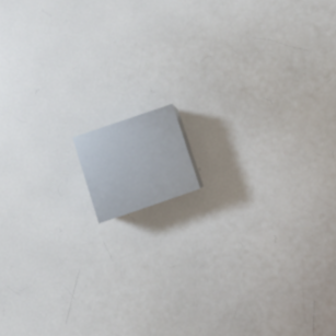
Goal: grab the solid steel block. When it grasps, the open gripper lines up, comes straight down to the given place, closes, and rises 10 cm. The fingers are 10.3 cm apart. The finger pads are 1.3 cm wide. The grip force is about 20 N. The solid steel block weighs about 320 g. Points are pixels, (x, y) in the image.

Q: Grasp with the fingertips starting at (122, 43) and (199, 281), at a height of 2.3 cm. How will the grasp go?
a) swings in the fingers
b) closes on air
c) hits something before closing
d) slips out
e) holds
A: e
